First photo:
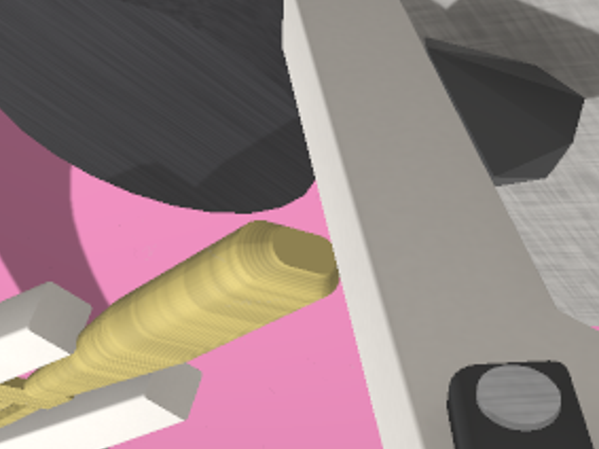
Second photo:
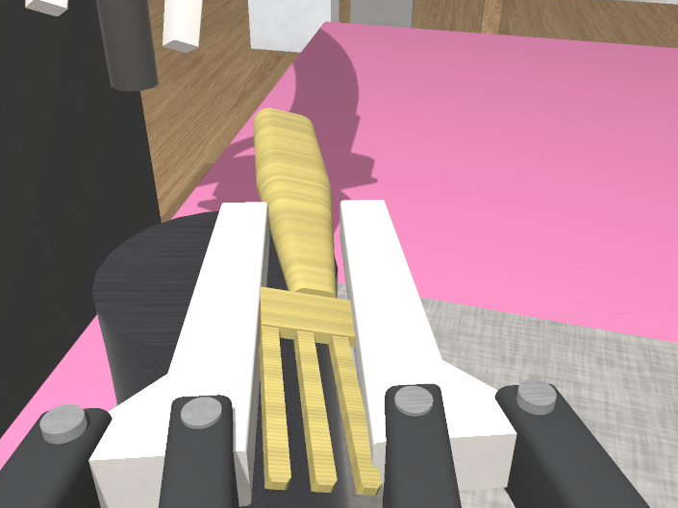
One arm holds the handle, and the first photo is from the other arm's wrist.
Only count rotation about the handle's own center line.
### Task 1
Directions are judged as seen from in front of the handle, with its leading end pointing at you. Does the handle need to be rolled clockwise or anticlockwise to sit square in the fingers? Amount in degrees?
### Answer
15.8 degrees clockwise

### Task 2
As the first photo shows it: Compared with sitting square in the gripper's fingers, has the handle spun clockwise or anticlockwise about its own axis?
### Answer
Anticlockwise

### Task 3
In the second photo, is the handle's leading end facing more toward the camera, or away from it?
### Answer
Away

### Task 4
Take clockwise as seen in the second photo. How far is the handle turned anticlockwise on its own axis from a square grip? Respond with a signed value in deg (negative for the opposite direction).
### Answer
-15.8
